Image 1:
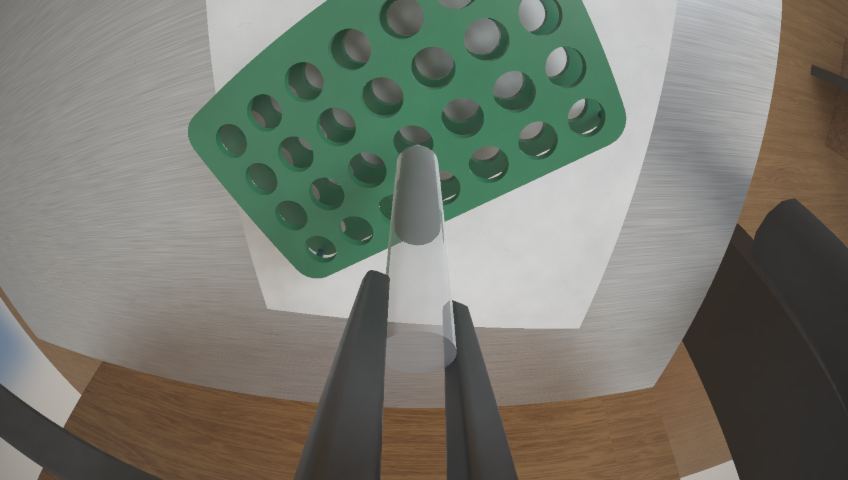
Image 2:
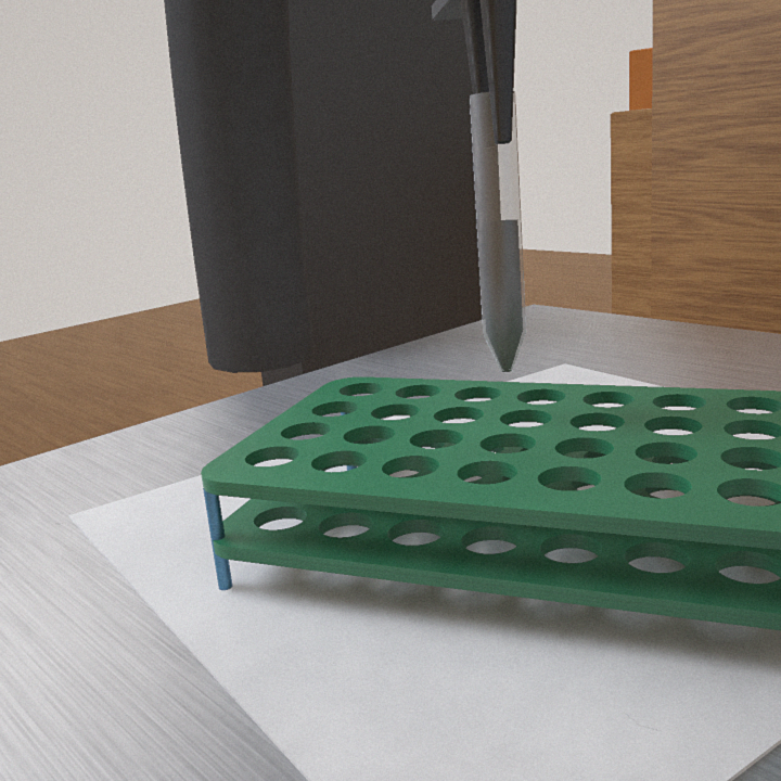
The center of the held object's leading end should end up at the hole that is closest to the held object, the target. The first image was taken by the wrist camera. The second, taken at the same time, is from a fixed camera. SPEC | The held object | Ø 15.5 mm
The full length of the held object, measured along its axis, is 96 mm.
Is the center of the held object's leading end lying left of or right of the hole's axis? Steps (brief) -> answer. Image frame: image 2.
Tip at [506, 371], hole at [525, 418]
Gap along the axis ≈ 18.8 mm
Pushed straight in, it lands at [508, 420]
Its miss has a component of 16.9 px left
Scale that way ≈ 2.74 px/mm
Offset = 16.9 / 2.74 = 6.2 mm
=> Left
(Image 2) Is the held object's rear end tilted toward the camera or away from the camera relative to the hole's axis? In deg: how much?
Away, 5°
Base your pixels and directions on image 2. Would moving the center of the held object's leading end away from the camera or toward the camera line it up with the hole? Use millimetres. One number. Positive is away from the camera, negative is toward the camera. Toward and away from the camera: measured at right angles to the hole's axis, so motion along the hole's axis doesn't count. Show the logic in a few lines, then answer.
Image 2: tip at [506, 371], hole at [525, 418]
Image 1: tip at [417, 149], hole at [412, 145]
Let g be the gap along the axis, d the offset away from image 2's camera, and s the offset to the right in image 2
s ≈ -6.2 mm
In image 2 it looks 17.3 mm out along the axis: 0.94 g + 0.33 d = 17.3
In image 1 it looks 2.1 mm across the axis (right is positive): 0.84 d - 0.54 s = 2.1
Solving: g = 18.9 mm, d = -1.5 mm
=> 1.5
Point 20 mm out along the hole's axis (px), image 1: [409, 162]
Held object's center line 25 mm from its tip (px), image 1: [417, 178]
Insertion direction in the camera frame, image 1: [0.06, -0.56, 0.83]
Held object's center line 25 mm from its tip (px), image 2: [503, 302]
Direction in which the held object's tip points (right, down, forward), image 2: [0.08, 0.97, 0.22]
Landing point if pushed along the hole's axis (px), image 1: [419, 134]
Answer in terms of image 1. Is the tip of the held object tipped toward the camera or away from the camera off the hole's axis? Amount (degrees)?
Toward, 2°
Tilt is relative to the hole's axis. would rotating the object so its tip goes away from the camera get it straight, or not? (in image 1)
yes
